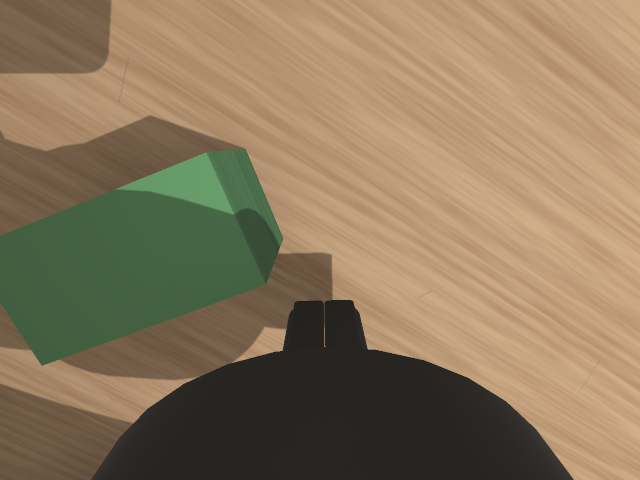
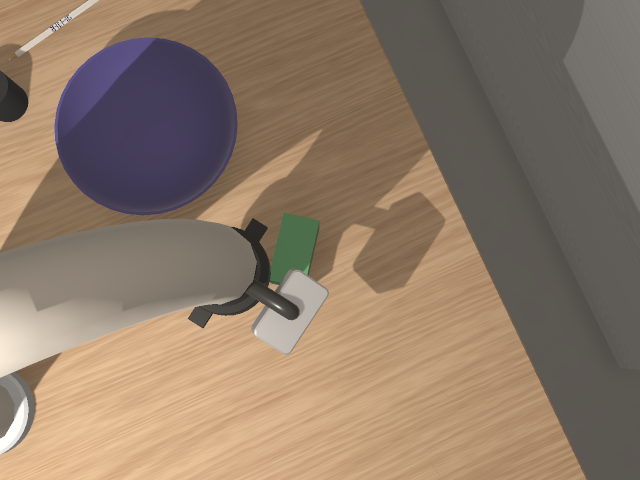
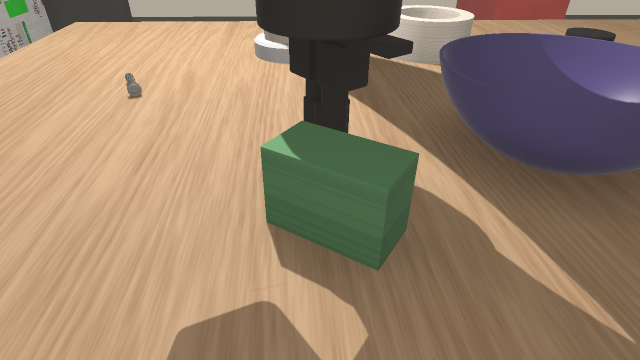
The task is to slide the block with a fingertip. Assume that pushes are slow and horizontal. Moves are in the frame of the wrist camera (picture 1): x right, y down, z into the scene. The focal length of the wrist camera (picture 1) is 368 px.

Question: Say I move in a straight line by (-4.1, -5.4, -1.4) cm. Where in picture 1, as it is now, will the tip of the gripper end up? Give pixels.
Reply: (200, 175)

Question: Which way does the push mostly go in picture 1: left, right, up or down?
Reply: up

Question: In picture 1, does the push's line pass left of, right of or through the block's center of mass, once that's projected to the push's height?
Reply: Right of it

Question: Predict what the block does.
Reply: It slides, and turns counterclockwise by about 60° (seen from above).
